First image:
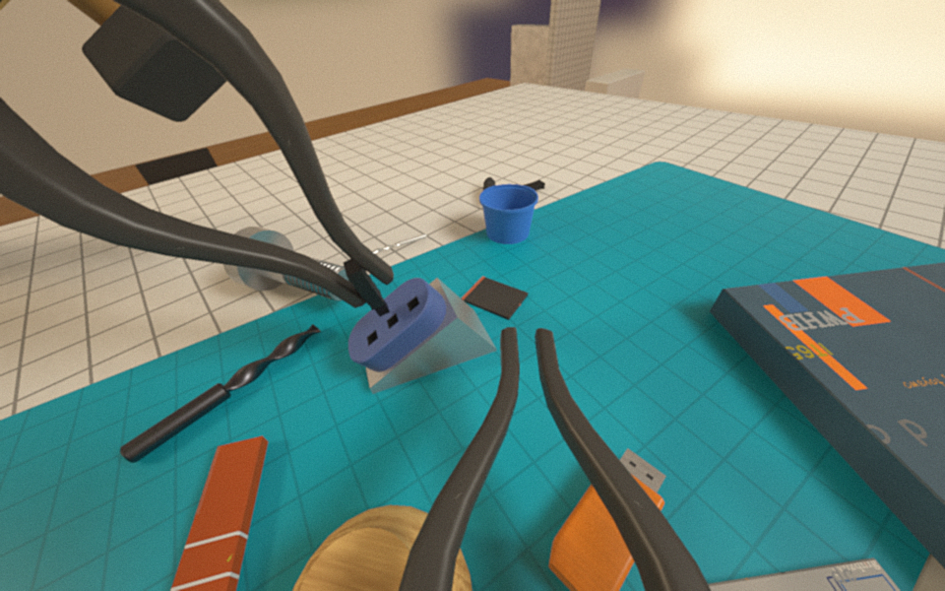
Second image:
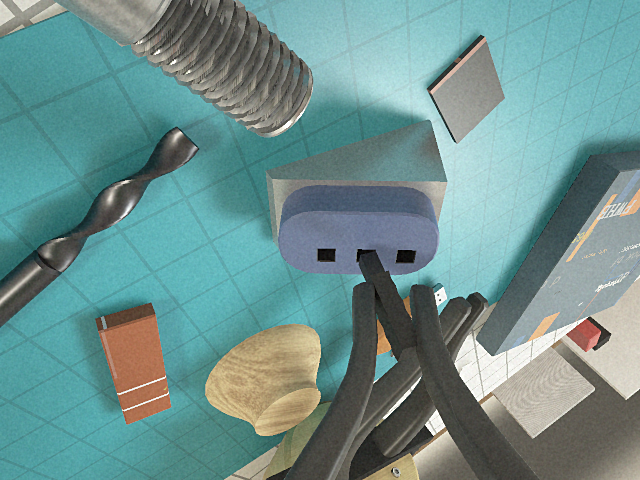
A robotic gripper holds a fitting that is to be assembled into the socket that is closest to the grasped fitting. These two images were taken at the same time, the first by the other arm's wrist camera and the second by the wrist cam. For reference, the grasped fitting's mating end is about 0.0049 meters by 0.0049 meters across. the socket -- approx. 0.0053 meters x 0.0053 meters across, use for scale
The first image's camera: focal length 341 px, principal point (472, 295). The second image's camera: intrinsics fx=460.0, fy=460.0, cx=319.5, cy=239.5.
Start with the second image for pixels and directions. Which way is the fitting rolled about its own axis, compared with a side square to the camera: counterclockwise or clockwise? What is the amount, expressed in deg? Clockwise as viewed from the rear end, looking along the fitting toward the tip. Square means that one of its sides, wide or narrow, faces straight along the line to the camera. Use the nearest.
clockwise, 20°
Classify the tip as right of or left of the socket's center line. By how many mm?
0 mm
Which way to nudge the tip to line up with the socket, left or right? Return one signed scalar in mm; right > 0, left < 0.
0
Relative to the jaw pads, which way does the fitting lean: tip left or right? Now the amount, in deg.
left, 19°
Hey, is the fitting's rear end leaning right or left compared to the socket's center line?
right
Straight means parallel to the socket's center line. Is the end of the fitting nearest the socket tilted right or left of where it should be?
left
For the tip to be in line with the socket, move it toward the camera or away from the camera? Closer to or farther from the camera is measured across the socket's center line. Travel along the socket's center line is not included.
away
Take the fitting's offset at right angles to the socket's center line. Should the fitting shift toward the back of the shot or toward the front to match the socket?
Toward the back
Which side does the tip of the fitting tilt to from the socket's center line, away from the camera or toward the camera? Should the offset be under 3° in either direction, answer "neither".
toward
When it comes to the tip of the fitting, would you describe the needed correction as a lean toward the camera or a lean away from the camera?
Away
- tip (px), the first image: (383, 310)
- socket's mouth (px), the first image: (392, 320)
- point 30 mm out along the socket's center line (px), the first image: (338, 285)
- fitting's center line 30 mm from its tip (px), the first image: (352, 267)
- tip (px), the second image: (366, 257)
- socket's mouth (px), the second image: (365, 256)
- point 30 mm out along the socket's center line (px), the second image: (370, 339)
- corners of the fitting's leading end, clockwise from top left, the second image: (360, 254), (375, 251), (373, 260), (358, 264)
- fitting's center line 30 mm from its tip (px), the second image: (408, 350)
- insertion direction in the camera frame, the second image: [0.03, -0.69, 0.72]
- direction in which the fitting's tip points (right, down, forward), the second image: [-0.30, -0.77, 0.57]
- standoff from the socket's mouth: 4 mm
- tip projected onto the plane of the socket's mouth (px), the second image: (366, 247)
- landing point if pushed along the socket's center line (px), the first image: (390, 315)
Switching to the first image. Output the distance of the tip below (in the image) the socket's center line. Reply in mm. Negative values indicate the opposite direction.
-2
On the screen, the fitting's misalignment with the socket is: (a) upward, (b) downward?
(a) upward
